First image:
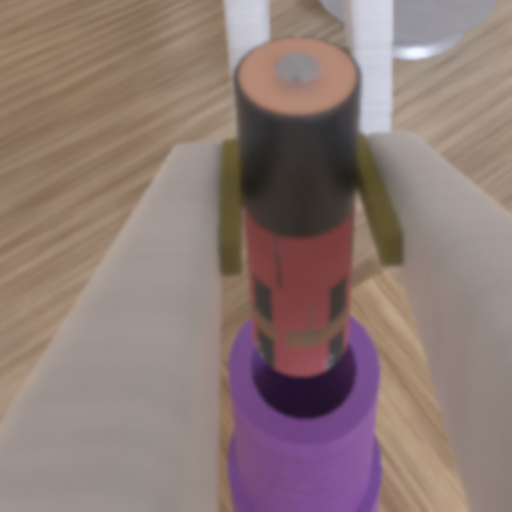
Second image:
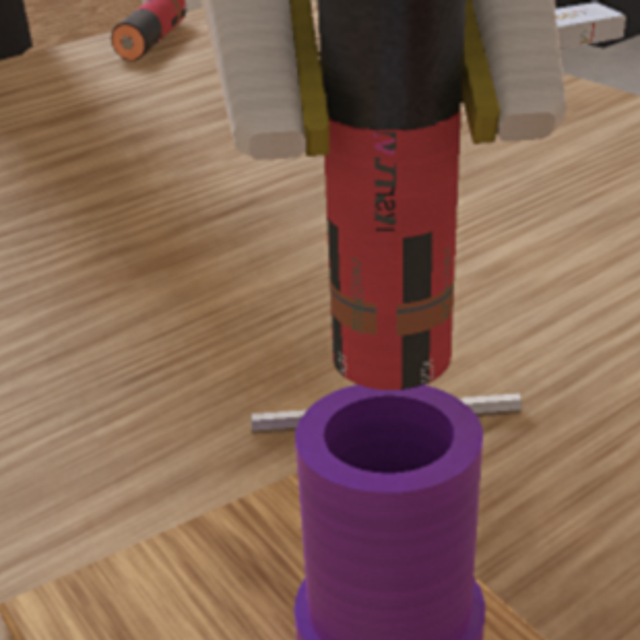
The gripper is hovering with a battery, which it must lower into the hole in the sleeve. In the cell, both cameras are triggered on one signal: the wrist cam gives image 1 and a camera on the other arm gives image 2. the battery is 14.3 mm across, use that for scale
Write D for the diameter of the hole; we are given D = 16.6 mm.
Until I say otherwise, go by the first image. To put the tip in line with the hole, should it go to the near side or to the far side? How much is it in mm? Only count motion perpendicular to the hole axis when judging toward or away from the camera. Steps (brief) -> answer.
The first image: tip at [300, 330], hole at [303, 365]
The second image: tip at [391, 359], hole at [388, 432]
Let g be the gap along the axis, d the offset away from the first image's camera, and s the offset to the right in the first image
s ≈ -0.5 mm
In the first image it looks 4.7 mm out along the axis: 0.49 g + 0.87 d = 4.7
In the second image it looks 8.8 mm out along the axis: 0.81 g - 0.59 d - 0.03 s = 8.8
Solving: g = 10.5 mm, d = -0.5 mm
Answer: Far side, 0.5 mm
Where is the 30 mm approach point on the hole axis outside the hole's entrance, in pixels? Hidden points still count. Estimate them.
[302, 244]
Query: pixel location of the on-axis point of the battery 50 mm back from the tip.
[297, 73]
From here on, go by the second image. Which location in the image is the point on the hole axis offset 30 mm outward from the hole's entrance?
[387, 210]
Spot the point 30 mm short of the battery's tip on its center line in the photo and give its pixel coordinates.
[391, 110]
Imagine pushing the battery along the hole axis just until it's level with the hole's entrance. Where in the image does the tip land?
[392, 430]
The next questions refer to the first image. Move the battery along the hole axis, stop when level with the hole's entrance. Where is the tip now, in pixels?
[300, 368]
